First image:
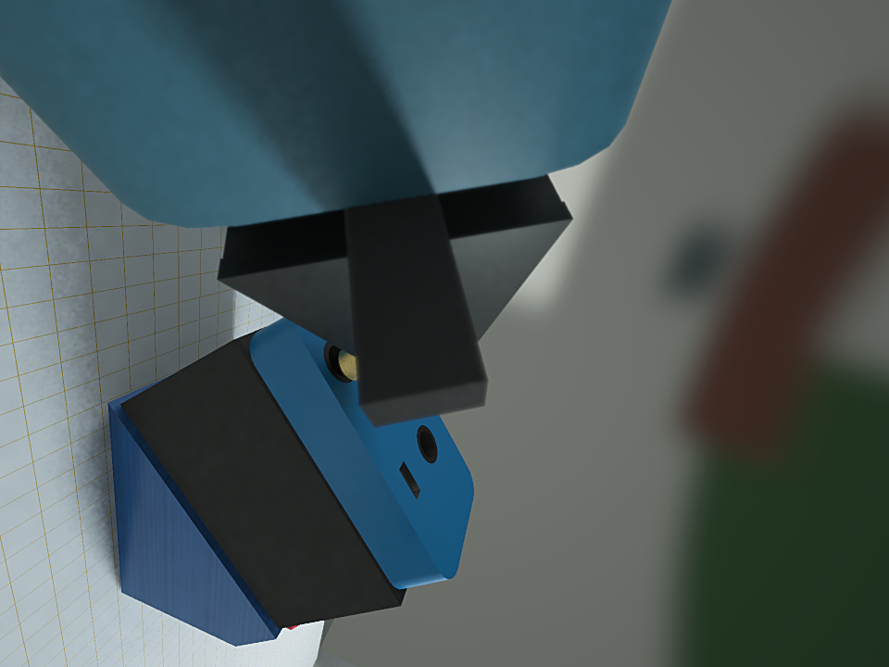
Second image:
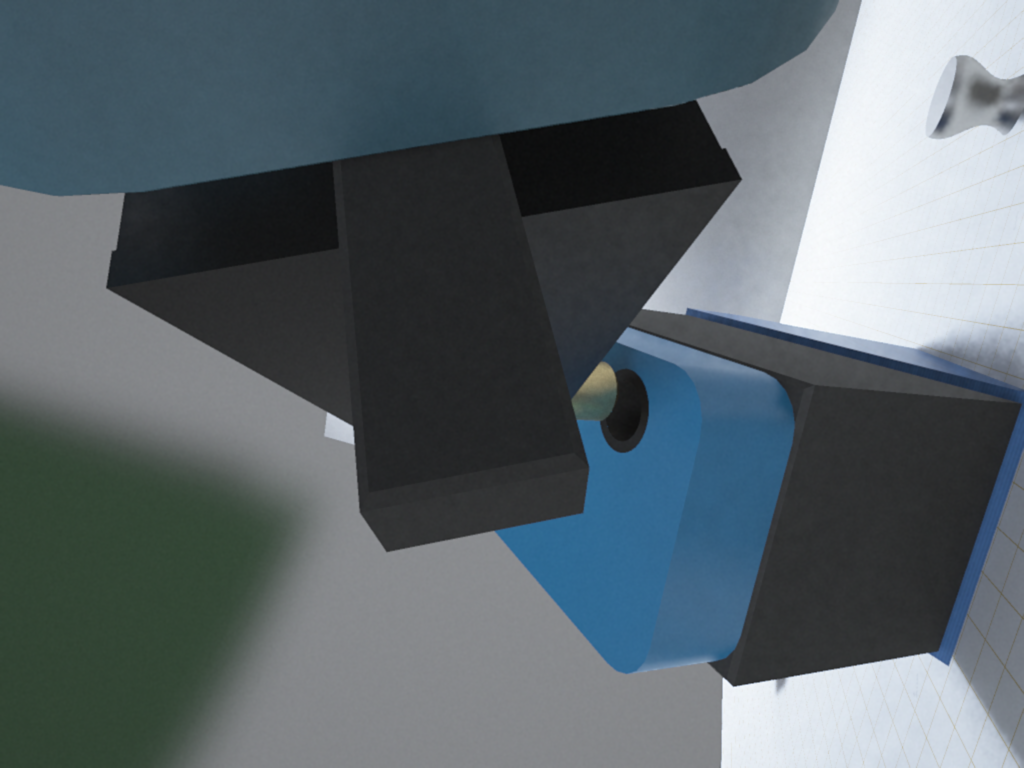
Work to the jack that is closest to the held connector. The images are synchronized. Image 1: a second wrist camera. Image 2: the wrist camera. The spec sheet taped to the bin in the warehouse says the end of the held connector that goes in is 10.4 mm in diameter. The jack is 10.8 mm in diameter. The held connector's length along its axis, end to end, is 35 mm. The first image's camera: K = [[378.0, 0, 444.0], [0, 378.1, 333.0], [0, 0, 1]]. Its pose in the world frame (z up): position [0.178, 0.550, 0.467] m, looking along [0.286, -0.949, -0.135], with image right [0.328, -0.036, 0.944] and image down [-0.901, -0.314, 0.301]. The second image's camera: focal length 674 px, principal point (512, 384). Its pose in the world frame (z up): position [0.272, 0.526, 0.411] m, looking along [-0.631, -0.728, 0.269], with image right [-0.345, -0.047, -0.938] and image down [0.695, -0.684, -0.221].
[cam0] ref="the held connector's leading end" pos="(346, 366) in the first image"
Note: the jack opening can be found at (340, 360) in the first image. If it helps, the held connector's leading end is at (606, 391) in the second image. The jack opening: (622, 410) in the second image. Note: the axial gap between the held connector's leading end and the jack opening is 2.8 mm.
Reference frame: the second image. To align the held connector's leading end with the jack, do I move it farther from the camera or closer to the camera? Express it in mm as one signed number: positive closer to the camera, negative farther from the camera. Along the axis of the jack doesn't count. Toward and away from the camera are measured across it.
1.2

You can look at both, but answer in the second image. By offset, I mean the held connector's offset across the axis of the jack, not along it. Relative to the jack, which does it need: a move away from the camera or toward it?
toward

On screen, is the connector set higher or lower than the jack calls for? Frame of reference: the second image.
higher

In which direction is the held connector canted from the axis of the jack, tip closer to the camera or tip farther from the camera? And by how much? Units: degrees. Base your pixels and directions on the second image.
0.0°
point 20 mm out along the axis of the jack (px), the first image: (392, 336)
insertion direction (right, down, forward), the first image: [-0.86, 0.39, 0.33]
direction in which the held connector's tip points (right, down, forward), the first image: [-0.86, 0.39, 0.33]
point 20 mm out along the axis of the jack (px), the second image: (521, 405)
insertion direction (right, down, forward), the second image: [0.90, 0.06, 0.44]
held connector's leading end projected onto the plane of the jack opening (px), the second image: (619, 392)
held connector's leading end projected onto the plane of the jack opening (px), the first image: (339, 369)
